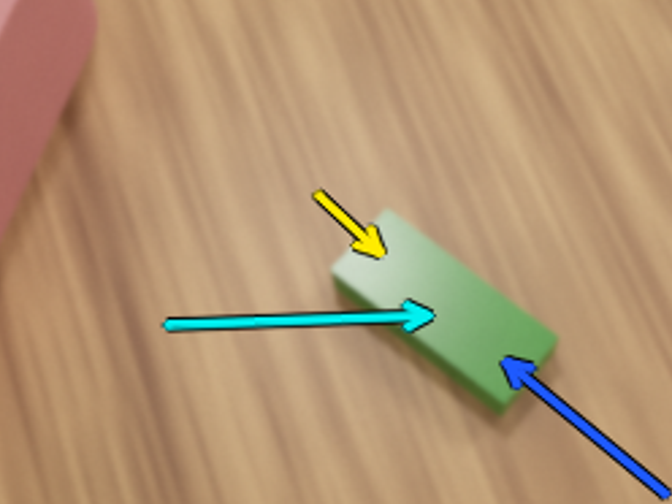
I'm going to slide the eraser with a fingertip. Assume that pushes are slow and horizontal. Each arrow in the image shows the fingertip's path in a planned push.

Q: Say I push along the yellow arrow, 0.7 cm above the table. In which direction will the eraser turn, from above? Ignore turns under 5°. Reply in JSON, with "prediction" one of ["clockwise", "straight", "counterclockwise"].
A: {"prediction": "straight"}
